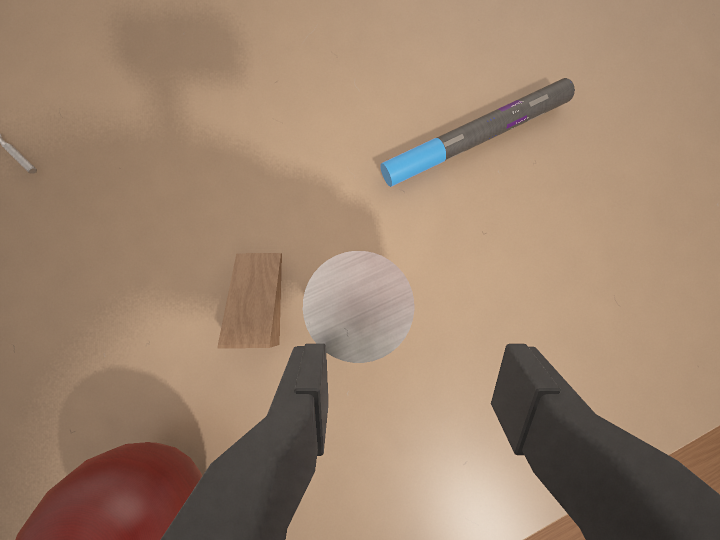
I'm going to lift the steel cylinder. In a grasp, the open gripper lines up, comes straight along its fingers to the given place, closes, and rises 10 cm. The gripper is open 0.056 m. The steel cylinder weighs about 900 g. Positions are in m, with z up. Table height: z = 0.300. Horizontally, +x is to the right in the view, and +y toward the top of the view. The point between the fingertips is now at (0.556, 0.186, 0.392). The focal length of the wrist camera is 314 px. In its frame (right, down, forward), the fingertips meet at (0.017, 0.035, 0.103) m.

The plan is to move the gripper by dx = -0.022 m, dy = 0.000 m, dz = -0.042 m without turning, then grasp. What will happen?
It slips out as the fingers close.

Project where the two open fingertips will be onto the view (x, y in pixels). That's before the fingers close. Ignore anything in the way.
(286, 361) and (408, 361)

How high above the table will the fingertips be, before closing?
0.051 m
